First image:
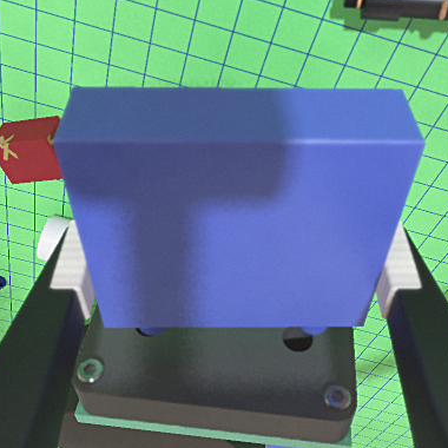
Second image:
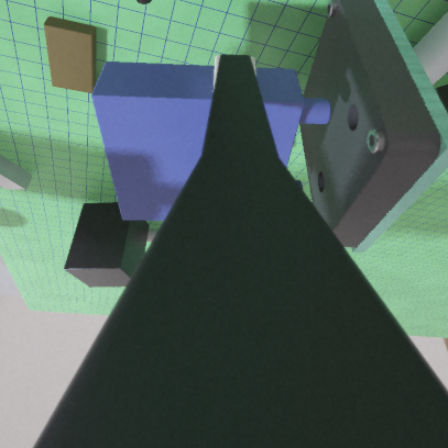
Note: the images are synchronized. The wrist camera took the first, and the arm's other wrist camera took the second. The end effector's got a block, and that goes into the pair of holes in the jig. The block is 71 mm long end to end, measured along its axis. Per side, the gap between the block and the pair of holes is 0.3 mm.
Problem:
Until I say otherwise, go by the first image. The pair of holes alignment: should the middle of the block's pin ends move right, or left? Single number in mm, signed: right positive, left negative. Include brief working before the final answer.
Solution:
Leading end at (233, 322), pair of holes at (223, 330)
Gap along the axis ≈ 9.9 mm
Pushed straight in, it lands at (233, 341)
Its miss has a component of 10.4 px right
Scale that way ≈ 3.48 px/mm
Offset = 10.4 / 3.48 = 3.0 mm
Final answer: -3.0

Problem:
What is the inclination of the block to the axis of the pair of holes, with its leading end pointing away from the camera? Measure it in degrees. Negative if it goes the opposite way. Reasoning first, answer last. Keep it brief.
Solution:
If it were straight, the block would be seen about 33° from end-on
It's seen about 32° from end-on
Its rear end leans 33 - 32 = 1° towards the camera, so its leading end points away from the camera
Final answer: 1

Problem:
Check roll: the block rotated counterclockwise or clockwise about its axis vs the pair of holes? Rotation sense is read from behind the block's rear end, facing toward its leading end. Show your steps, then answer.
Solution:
Across its leading end, its midline runs from (139, 322) to (326, 322)
Matched to the pair of holes, that would run from (141, 312) to (327, 333)
So it's rolled about 7° counterclockwise
Final answer: Counterclockwise

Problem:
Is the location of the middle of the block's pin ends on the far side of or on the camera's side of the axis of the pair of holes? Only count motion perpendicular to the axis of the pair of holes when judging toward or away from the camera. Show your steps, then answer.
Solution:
The first image: leading end at (233, 322), pair of holes at (223, 330)
The second image: leading end at (312, 155), pair of holes at (335, 153)
Let g be the gap along the axis, d the offset away from the first image's camera, and s the offset to the right in the first image
s ≈ 3.0 mm
In the first image it looks 2.0 mm out along the axis: 0.53 g + 0.85 d - 0.01 s = 2.0
In the second image it looks 7.8 mm out along the axis: 0.95 g + 0.22 d - 0.24 s = 7.8
Solving: g = 9.8 mm, d = -3.7 mm
Final answer: Camera's side

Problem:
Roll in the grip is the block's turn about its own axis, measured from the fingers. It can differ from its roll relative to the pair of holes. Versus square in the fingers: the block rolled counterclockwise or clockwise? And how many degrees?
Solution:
1° counterclockwise

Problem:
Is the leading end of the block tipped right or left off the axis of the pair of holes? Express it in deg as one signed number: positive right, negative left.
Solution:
-1

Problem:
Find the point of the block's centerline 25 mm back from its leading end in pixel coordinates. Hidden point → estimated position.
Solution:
(235, 266)

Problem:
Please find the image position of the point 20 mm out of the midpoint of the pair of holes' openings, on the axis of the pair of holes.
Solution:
(221, 288)

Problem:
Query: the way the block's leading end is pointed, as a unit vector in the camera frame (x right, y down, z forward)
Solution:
[-0.02, 0.73, 0.69]

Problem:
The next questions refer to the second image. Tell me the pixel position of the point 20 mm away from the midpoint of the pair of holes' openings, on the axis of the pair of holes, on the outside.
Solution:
(282, 152)

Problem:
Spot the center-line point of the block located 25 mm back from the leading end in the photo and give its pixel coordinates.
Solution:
(244, 153)

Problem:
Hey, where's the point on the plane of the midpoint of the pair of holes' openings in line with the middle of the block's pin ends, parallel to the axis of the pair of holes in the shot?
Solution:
(339, 156)

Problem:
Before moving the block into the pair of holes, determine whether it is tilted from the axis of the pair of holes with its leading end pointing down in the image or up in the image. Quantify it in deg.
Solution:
0°

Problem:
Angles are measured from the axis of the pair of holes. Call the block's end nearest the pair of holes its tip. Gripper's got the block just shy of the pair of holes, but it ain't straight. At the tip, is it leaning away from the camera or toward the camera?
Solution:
Away

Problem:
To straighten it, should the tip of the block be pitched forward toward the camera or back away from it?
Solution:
The tip should be pitched forward toward the camera.

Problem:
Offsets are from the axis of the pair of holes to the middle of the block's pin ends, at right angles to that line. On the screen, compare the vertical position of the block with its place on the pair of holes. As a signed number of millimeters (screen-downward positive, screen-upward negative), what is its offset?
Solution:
+0.8 mm

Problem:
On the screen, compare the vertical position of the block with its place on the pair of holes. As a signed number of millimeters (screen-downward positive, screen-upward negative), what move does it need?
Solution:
-0.8 mm
